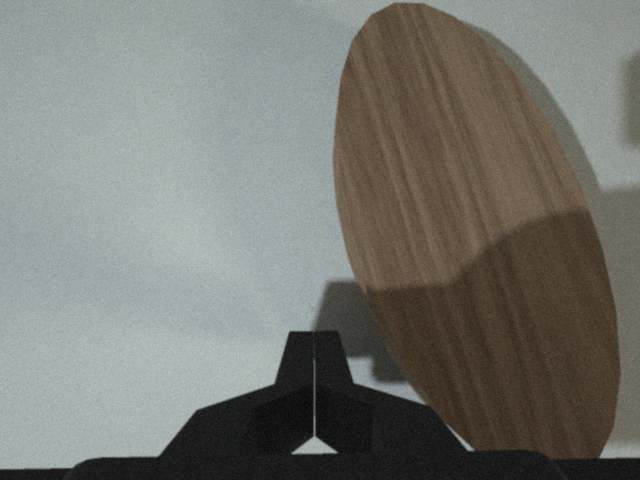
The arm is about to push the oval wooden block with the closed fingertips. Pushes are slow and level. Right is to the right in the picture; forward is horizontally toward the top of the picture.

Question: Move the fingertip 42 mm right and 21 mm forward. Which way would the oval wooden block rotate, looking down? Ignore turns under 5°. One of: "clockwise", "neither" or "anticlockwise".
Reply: anticlockwise

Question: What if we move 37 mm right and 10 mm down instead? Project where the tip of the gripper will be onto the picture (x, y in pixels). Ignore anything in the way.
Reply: (416, 349)
